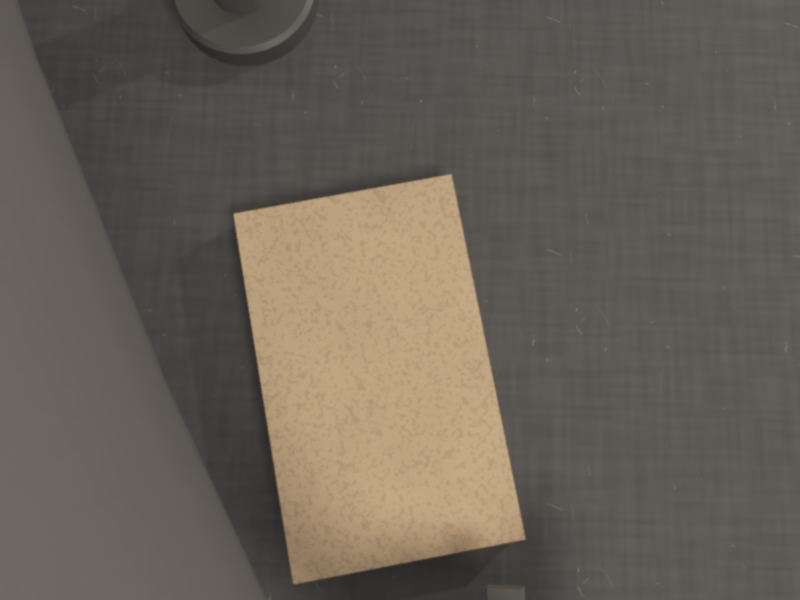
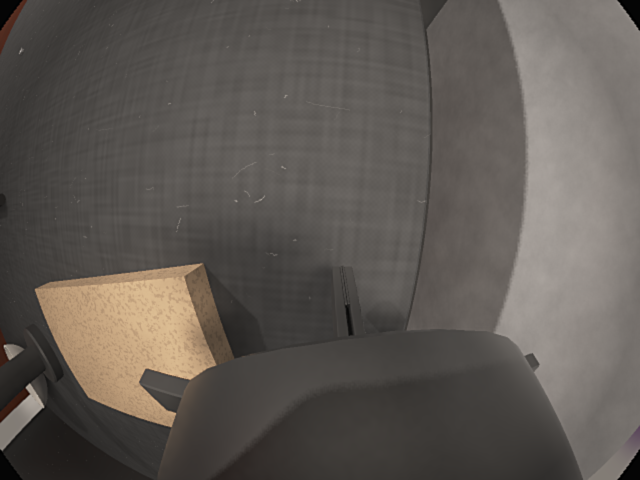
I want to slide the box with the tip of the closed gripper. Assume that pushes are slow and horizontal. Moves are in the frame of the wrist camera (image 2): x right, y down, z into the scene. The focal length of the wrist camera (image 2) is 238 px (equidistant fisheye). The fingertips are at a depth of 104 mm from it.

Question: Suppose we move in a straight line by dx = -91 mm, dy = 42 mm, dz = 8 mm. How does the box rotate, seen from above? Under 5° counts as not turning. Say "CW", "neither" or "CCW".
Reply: neither
